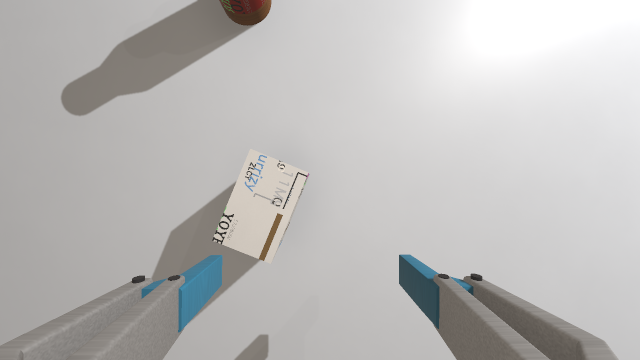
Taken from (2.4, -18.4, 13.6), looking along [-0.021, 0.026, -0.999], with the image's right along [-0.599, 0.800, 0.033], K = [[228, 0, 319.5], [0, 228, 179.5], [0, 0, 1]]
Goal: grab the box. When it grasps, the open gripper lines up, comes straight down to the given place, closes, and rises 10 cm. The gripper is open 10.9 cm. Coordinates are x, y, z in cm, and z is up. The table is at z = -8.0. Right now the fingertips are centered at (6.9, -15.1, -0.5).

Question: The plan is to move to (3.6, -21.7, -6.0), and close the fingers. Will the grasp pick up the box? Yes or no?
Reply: Yes
